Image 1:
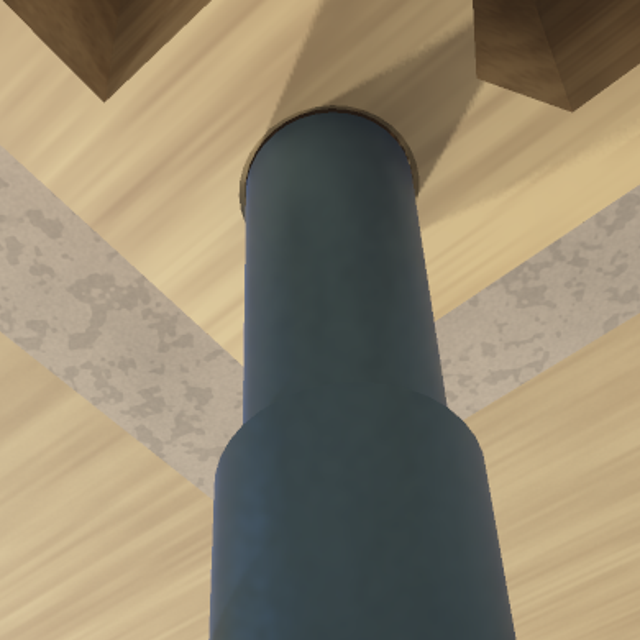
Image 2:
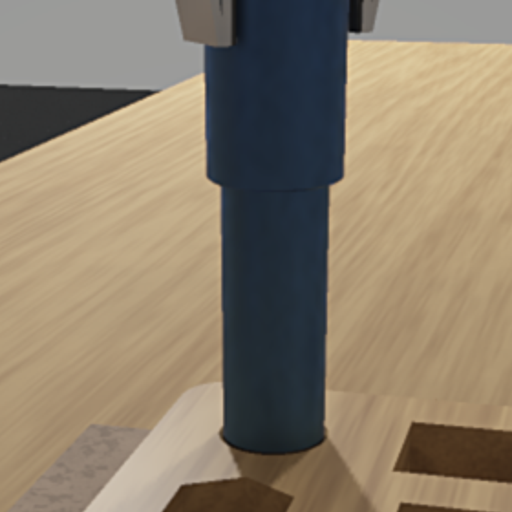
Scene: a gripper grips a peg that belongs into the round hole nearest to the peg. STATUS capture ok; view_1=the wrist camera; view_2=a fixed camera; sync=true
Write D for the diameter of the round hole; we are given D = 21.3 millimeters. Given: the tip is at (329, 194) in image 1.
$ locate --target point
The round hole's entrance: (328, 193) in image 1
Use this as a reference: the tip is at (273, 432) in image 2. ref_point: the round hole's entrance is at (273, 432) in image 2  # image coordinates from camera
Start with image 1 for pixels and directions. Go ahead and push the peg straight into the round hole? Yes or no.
Yes. It's lined up and straight, so guide it straight in.
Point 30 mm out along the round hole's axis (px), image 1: (340, 340)
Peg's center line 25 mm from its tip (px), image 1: (337, 313)
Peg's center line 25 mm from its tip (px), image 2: (274, 317)
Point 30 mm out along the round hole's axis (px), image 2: (273, 294)
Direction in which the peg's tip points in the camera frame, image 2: [0.01, 0.92, 0.40]
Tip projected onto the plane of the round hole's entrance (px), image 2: (273, 432)
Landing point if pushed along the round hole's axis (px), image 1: (328, 193)

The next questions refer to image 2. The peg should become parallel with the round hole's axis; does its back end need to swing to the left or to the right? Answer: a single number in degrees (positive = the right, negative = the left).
0
